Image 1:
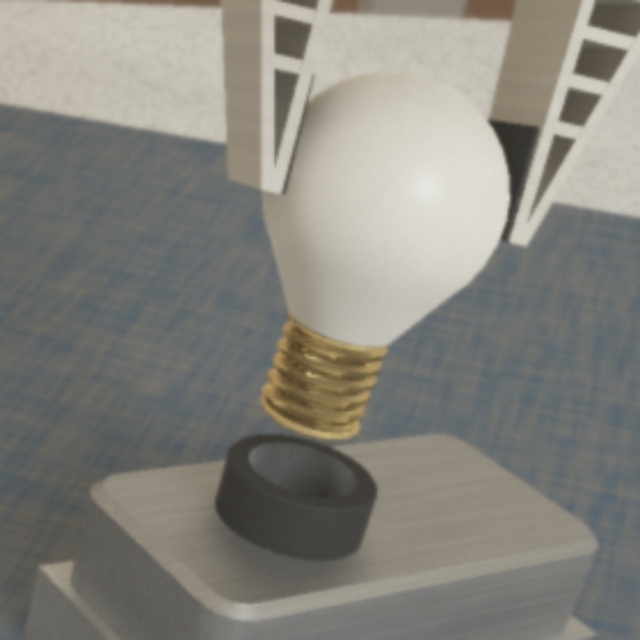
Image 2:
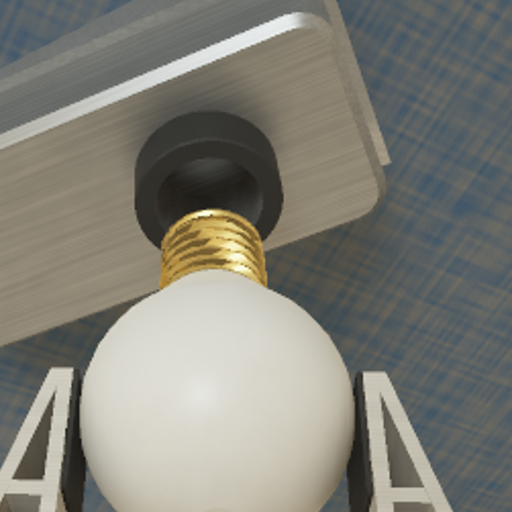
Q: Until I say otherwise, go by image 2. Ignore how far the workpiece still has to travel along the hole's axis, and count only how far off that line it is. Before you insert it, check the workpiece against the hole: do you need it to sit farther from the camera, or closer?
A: Closer
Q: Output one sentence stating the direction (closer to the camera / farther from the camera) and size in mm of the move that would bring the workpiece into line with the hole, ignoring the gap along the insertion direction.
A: Move it 3.6 mm closer to the camera.
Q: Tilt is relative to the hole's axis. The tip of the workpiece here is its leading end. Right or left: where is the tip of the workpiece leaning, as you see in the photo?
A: right
